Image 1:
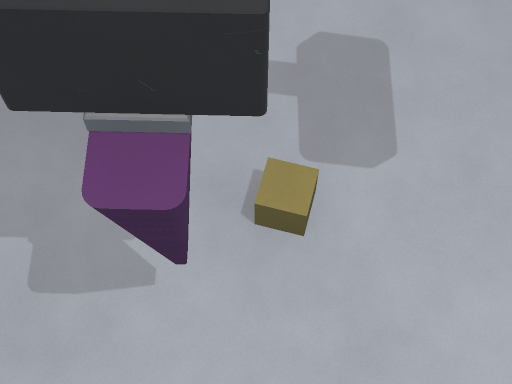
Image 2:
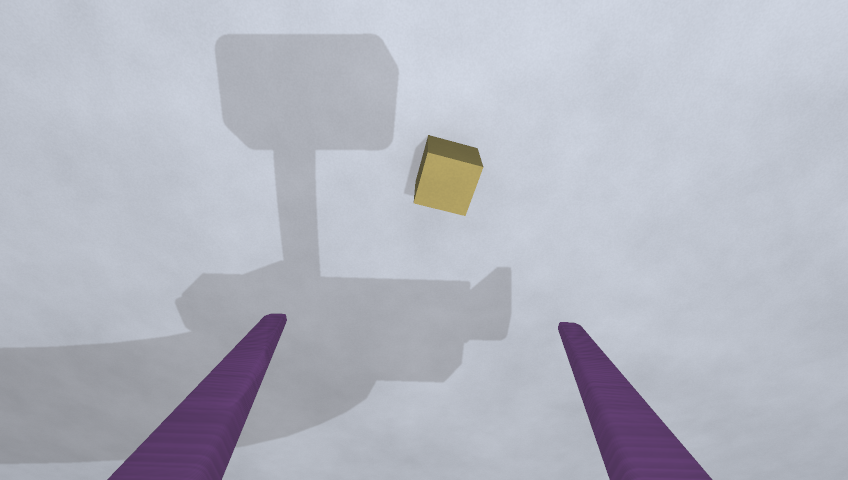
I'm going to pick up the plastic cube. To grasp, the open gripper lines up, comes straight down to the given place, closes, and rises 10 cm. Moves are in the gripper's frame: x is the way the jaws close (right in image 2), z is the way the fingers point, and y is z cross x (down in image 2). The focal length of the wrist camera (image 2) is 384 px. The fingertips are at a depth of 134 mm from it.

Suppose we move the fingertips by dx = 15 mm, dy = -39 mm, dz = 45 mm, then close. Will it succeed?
Yes

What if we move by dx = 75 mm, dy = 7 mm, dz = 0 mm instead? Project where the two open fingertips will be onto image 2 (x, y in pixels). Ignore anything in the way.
(499, 337) and (765, 345)

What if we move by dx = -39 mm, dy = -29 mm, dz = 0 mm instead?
(145, 245) and (451, 254)
